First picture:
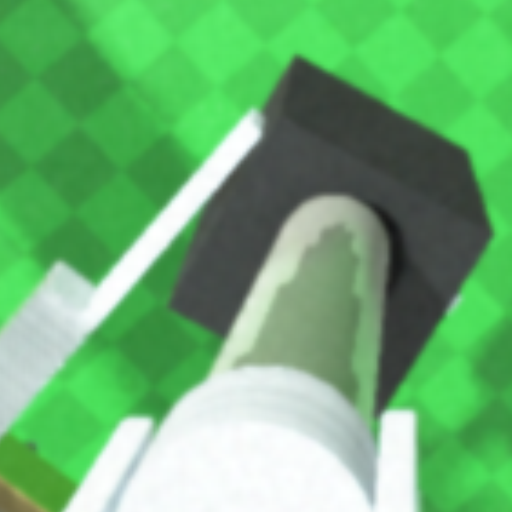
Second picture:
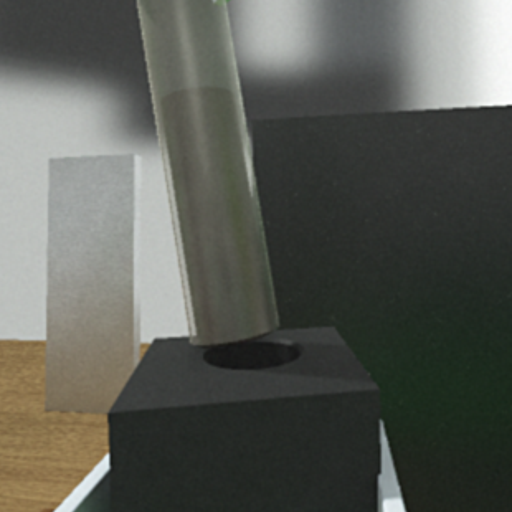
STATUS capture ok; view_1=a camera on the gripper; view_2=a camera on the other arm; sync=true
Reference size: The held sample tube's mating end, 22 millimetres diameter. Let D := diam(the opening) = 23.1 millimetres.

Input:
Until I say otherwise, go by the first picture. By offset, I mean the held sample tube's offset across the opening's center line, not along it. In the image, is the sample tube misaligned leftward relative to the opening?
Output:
Yes
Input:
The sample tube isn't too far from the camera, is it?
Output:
No, it isn't.
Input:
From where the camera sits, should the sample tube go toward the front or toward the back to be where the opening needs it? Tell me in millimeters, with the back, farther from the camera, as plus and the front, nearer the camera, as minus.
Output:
+3 mm
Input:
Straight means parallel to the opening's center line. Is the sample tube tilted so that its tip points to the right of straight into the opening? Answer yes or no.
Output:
yes
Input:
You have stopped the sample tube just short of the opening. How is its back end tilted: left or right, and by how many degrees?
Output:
Left, 3.7°
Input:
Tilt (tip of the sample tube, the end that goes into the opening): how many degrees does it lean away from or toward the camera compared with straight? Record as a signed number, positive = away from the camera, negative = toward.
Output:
9.0°
